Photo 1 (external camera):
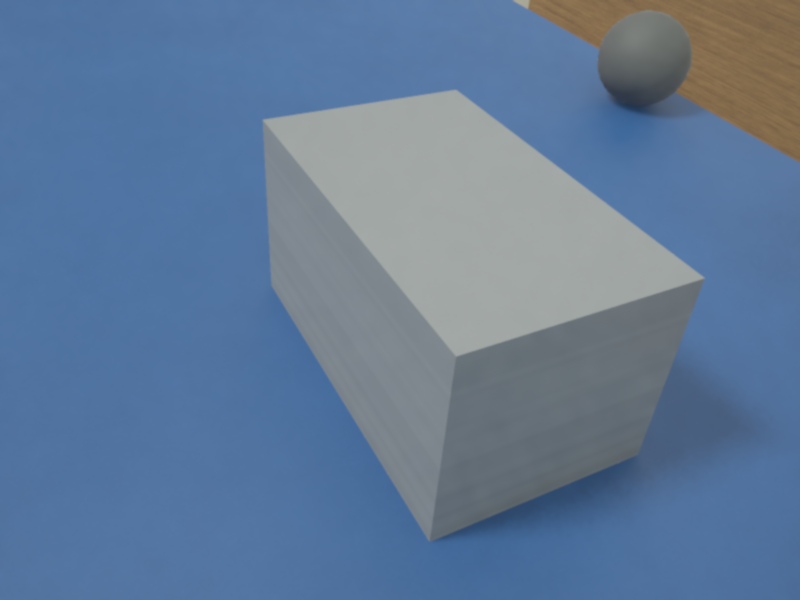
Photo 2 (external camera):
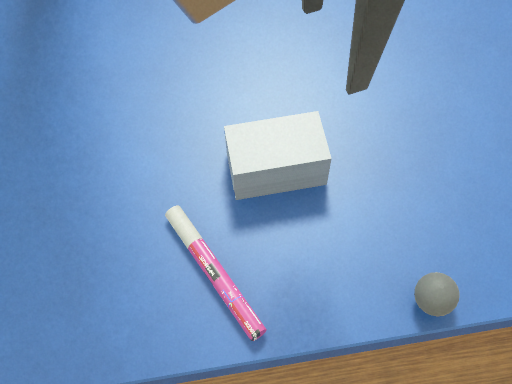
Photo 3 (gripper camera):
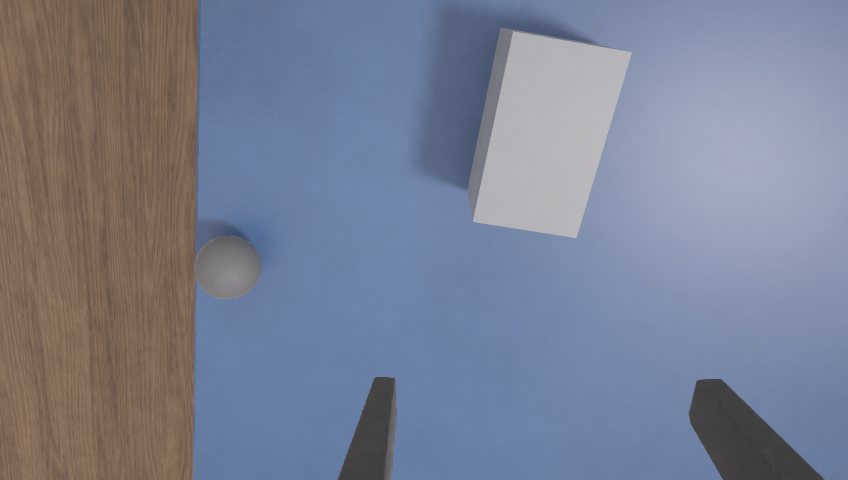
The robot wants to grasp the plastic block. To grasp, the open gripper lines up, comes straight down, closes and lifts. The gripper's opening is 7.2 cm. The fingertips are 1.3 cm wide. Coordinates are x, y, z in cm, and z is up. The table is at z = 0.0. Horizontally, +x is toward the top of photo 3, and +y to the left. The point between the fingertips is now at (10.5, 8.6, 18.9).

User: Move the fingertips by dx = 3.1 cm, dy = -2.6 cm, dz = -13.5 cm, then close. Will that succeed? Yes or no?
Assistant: No

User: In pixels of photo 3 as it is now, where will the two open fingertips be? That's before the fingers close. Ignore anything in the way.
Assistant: (472, 143) and (632, 143)

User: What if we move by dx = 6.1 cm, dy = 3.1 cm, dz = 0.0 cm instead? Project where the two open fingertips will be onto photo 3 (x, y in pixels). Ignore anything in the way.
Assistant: (236, 151) and (596, 150)

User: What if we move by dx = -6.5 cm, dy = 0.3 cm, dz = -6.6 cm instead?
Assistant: (403, 416) and (582, 417)

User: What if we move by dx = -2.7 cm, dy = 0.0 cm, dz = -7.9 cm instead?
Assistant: (410, 320) and (591, 321)

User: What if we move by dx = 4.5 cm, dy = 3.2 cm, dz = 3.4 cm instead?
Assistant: (169, 303) and (635, 304)
